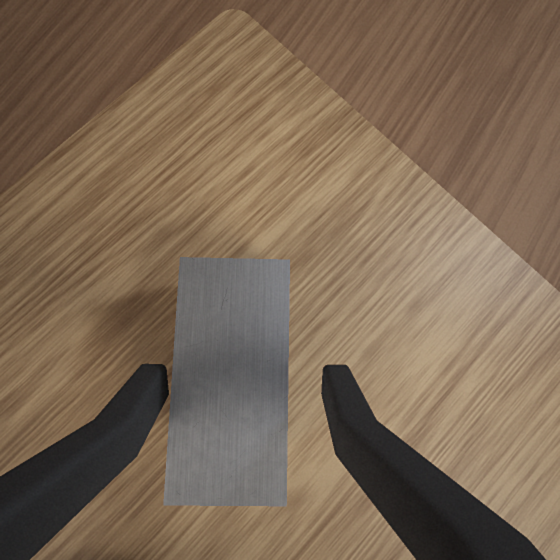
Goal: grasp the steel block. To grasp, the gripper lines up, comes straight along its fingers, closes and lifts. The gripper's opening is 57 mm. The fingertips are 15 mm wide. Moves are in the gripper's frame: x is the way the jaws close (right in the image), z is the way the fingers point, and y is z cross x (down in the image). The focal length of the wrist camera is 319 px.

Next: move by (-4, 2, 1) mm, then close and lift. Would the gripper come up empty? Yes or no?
No

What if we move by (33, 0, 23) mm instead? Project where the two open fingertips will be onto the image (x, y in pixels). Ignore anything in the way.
(260, 351) and (389, 351)

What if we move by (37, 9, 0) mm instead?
(266, 402) and (415, 402)

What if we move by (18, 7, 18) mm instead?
(225, 371) and (356, 371)

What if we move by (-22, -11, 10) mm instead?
(116, 342) and (263, 343)

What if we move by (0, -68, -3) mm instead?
(145, 190) and (334, 193)

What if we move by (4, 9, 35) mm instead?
(200, 355) and (318, 356)

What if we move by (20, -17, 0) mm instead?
(221, 338) and (380, 339)
